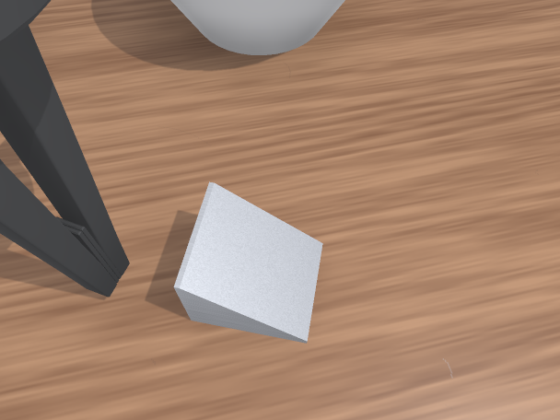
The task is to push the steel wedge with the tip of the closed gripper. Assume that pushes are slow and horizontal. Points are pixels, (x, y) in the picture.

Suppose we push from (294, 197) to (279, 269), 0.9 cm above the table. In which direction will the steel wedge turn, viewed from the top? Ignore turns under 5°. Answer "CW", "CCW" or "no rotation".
CW
